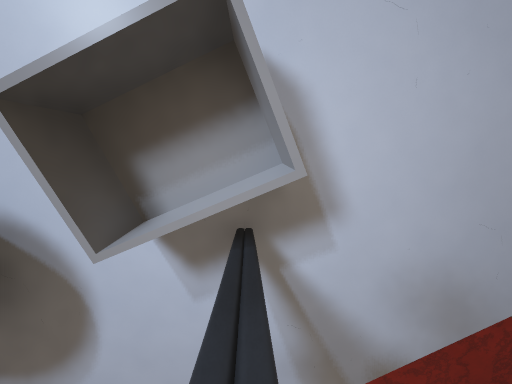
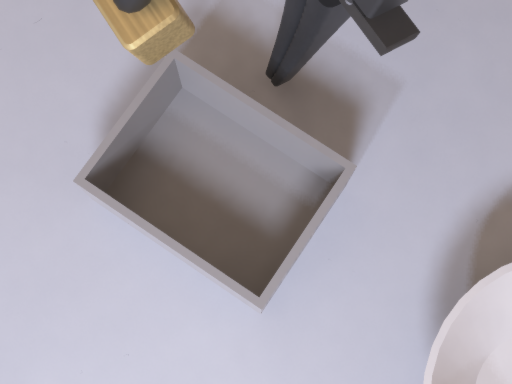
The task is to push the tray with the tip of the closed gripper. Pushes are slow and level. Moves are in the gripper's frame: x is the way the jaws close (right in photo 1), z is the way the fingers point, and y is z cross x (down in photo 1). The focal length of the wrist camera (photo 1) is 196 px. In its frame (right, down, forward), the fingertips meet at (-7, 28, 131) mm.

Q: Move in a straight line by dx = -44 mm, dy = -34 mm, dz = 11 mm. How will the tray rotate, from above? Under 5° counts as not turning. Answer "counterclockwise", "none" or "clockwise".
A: clockwise

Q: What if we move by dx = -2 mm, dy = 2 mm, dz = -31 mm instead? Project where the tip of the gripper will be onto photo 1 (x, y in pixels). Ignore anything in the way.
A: (239, 276)

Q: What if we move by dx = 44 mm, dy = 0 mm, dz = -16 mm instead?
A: (318, 251)
